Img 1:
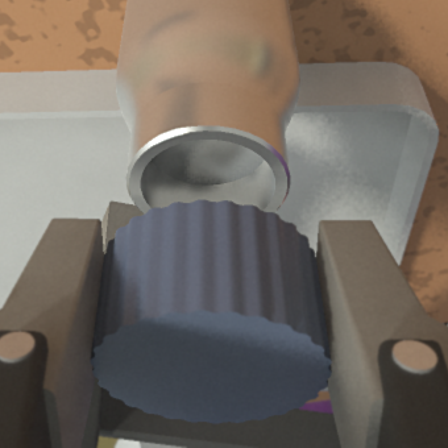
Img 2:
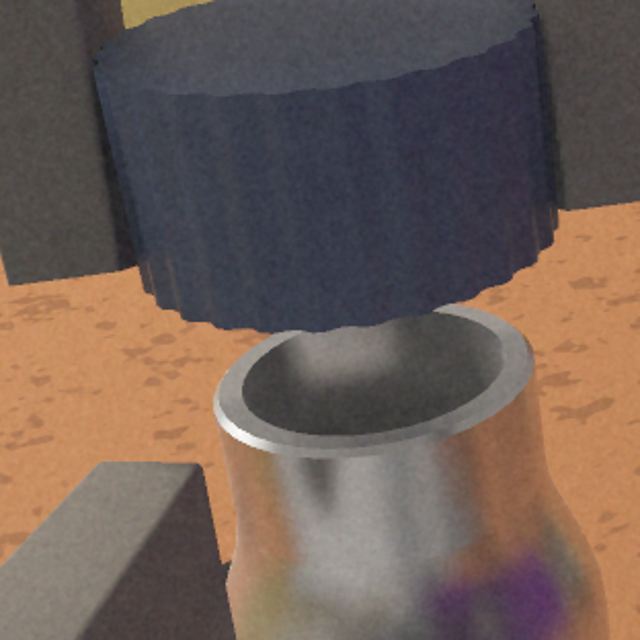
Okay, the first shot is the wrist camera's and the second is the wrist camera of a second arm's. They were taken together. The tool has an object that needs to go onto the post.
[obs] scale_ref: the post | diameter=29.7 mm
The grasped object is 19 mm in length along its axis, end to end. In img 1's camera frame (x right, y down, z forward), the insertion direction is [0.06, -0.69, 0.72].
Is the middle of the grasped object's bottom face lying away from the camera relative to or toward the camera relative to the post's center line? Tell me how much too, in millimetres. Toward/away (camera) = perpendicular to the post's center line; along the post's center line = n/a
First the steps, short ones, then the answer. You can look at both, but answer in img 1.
Img 1: leading end at (208, 267), post at (207, 187)
Img 2: leading end at (354, 240), post at (375, 368)
Let g be the gap along the axis, d the offset away from img 1's camera, and s the offset to the right in img 1
s ≈ 0.1 mm
In img 1 it looks 13.5 mm out along the axis: 0.75 g + 0.66 d = 13.5
In img 2 it looks 11.2 mm out along the axis: 0.89 g - 0.45 d - 0.02 s = 11.2
Solving: g = 14.6 mm, d = 3.9 mm
So: Away, 3.9 mm

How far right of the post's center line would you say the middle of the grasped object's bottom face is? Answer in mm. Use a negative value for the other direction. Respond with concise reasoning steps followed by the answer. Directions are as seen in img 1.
Leading end at (208, 267), post at (207, 187)
Gap along the axis ≈ 14.6 mm
Pushed straight on, it lands at (208, 201)
Its miss has a component of 0.6 px right
Scale that way ≈ 5.48 px/mm
Offset = 0.6 / 5.48 = 0.1 mm
So: 0.1

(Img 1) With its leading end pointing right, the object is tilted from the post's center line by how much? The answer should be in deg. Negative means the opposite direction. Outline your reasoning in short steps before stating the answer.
Leading end at (208, 267)
10 mm back along its center line: (208, 320)
If it were straight, that would be at (208, 320)
The difference has a component of 0.0 px right
At about 6.34 px/mm, that's 0.0 / 6.34 = 0.0 mm
Its tail end leans asin(0.0 / 10) = 0° that way
So: 0

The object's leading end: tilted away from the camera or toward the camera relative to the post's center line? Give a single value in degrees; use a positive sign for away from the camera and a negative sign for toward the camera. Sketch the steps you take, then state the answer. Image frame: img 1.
If it were straight, the object would be seen about 56° from end-on
It's seen about 56° from end-on
Its tail end leans 56 - 56 = 0°
So: 0

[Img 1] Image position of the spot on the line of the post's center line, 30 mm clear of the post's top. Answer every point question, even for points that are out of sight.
(208, 340)

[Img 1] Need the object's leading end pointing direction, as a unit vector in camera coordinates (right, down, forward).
[0.06, -0.69, 0.72]

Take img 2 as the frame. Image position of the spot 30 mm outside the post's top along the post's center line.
(325, 55)

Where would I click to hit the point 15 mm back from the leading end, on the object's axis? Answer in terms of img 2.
(327, 73)

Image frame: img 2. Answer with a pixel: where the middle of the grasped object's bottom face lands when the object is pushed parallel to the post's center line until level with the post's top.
(377, 387)
